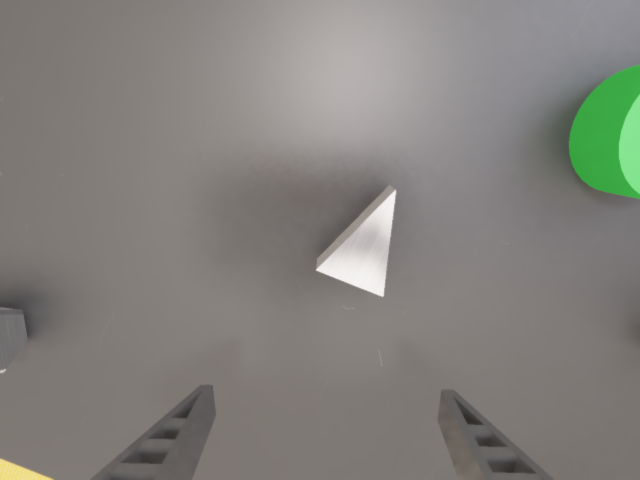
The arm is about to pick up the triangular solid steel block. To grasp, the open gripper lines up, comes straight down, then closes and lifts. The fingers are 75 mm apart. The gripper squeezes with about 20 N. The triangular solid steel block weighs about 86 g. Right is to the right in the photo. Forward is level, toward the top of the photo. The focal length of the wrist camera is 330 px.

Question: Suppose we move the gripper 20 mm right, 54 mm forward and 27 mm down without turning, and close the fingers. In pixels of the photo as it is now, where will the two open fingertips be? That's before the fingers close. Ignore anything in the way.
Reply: (277, 224) and (486, 226)

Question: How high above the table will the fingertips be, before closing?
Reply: 35 mm

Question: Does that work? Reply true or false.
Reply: false

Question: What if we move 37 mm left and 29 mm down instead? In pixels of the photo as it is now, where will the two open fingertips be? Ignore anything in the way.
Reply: (151, 346) and (328, 349)

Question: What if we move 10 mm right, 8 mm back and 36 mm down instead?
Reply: (264, 354) and (433, 357)

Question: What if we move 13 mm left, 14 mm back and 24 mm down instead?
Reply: (206, 382) and (385, 385)

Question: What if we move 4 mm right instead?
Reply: (227, 401) and (452, 405)

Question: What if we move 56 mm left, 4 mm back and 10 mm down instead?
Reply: (74, 383) and (274, 387)

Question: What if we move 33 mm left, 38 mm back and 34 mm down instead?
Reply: (175, 409) and (335, 413)

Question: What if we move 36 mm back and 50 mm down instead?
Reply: (253, 382) and (399, 384)
